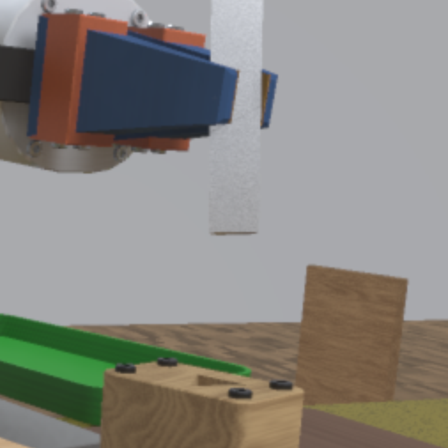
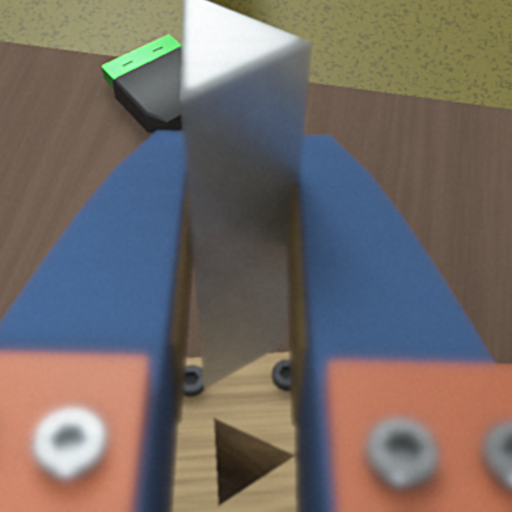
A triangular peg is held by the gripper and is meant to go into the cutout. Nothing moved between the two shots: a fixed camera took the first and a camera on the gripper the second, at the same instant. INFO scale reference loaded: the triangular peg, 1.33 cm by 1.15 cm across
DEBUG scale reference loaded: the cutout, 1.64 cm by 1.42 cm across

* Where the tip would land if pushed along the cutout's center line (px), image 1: (216, 381)

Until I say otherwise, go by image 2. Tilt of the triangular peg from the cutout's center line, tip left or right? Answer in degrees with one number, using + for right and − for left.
0
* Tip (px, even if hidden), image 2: (231, 346)
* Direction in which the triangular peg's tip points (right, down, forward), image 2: [0.00, 0.58, 0.81]
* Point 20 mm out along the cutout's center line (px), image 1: (217, 306)

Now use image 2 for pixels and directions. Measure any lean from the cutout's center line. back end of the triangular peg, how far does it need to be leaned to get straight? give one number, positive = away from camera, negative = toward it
+5°

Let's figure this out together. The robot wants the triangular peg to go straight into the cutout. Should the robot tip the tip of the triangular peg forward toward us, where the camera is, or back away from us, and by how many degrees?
Forward toward us, 5 degrees.
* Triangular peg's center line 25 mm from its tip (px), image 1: (229, 134)
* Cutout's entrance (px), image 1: (211, 381)
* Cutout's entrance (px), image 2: (242, 459)
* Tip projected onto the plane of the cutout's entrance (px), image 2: (232, 458)
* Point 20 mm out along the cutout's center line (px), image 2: (243, 406)

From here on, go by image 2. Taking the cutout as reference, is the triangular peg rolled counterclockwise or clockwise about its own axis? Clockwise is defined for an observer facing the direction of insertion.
Clockwise

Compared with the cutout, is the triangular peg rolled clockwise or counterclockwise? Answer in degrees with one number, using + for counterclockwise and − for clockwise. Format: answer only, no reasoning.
-3
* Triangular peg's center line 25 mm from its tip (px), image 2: (229, 257)
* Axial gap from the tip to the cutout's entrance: 38.6 mm
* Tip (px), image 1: (228, 234)

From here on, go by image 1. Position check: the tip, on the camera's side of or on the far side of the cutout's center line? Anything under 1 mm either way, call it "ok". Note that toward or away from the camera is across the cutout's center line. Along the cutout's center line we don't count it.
Far side

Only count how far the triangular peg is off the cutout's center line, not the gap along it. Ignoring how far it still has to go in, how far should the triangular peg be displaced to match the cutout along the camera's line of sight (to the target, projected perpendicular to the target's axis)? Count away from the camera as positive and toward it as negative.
-1.4 mm
